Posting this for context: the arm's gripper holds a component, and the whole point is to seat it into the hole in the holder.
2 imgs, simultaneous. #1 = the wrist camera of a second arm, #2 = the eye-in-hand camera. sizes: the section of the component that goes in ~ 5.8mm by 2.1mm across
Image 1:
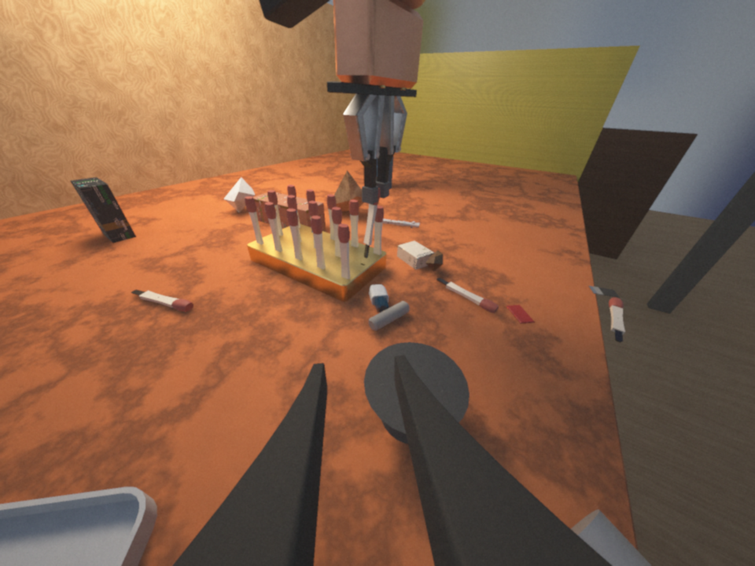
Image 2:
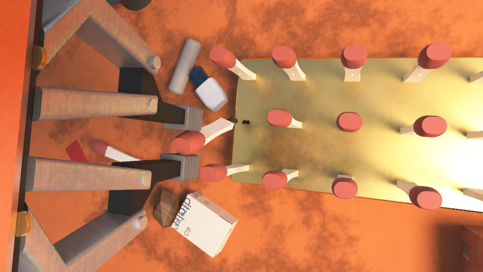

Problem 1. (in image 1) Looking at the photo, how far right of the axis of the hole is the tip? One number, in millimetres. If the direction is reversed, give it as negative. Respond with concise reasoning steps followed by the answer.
Tip at (365, 257), hole at (362, 264)
Gap along the axis ≈ 10.8 mm
Pushed straight in, it lands at (365, 265)
Its miss has a component of 2.7 px right
Scale that way ≈ 0.88 px/mm
Offset = 2.7 / 0.88 = 3.1 mm
Final answer: +3.1
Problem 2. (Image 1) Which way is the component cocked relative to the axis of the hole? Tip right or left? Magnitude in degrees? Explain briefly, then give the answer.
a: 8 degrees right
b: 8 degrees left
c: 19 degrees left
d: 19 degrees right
Tip at (365, 257)
50 mm back along its center line: (372, 211)
If it were straight, that would be at (365, 213)
The difference has a component of 6.6 px right
At about 0.99 px/mm, that's 6.6 / 0.99 = 6.7 mm
Its tail end leans asin(6.7 / 50) = 8° that way, so its tip points left
Final answer: b
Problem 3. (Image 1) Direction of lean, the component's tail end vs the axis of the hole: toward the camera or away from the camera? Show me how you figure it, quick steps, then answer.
If it were straight, the component would be seen about 60° from end-on
It's seen about 73° from end-on
Its tail end leans 73 - 60 = 13° away from the camera, so its tip points toward the camera
Final answer: away
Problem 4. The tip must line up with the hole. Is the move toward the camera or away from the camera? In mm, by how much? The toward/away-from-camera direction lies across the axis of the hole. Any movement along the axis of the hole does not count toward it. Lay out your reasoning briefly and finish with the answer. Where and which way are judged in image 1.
Image 1: tip at (365, 257), hole at (362, 264)
Image 2: tip at (235, 118), hole at (246, 122)
Let g be the gap along the axis, d the offset away from image 1's camera, and s the offset to the right in image 1
s ≈ 3.1 mm
In image 1 it looks 7.5 mm out along the axis: 0.85 g + 0.52 d = 7.5
In image 2 it looks 7.6 mm out along the axis: 0.31 g - 0.66 d + 0.68 s = 7.6
Solving: g = 10.8 mm, d = -3.2 mm
Final answer: away, 3.2 mm
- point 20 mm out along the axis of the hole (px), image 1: (362, 248)
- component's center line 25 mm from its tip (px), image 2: (221, 126)
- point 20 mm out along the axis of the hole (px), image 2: (236, 119)
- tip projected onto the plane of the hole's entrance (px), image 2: (240, 120)
